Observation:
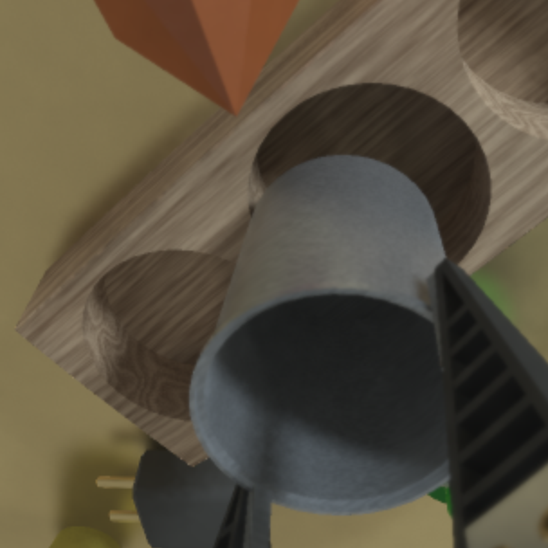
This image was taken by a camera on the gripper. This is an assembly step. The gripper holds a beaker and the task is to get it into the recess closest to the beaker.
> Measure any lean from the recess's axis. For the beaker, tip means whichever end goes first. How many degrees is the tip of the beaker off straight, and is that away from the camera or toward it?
2°, away from the camera
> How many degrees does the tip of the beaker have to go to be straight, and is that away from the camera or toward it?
2°, toward the camera
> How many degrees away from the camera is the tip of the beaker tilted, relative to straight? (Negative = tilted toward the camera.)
2°
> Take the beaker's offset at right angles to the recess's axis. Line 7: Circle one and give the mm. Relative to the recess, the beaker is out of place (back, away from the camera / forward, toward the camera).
Back, away from the camera, 11.2 mm
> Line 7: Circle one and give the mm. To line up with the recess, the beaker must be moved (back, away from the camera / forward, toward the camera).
Forward, toward the camera, 11.2 mm
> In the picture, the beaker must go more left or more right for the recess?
More right
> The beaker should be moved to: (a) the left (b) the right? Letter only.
b
